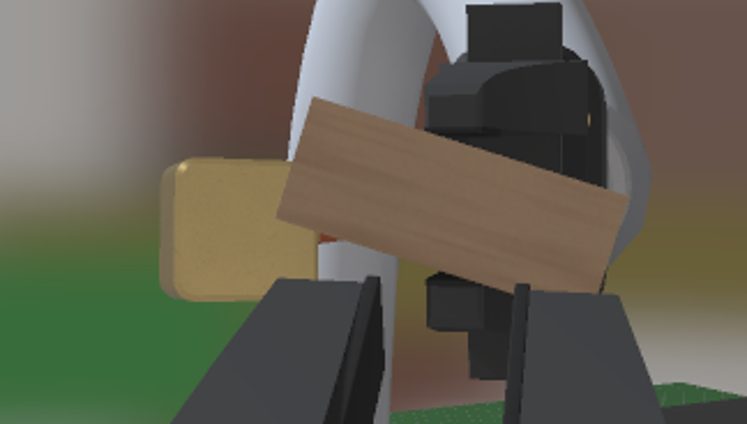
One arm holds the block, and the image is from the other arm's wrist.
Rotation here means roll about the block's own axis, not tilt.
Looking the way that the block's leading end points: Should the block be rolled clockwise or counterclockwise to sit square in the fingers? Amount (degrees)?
18° clockwise
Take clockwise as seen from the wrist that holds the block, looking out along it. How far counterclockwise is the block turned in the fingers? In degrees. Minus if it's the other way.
18
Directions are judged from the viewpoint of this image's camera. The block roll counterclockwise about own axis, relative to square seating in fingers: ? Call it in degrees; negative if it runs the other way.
-18
